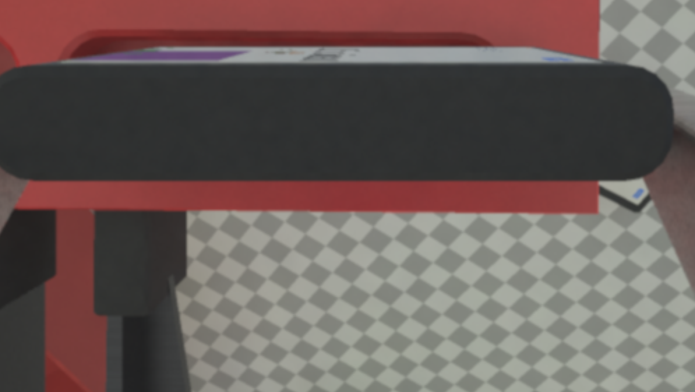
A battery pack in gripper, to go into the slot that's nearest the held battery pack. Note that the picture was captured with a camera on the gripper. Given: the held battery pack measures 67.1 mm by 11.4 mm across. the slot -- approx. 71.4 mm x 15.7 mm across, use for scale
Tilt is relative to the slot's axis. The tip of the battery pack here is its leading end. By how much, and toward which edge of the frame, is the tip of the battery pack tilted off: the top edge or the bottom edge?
6.0° toward the top edge
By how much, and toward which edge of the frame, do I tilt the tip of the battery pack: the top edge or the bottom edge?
6.0° toward the bottom edge
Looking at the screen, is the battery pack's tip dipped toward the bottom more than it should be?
No
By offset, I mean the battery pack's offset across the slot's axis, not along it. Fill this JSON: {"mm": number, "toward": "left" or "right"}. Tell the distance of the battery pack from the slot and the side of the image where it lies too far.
{"mm": 10.8, "toward": "right"}
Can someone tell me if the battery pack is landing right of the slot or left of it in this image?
It's landing right of it.
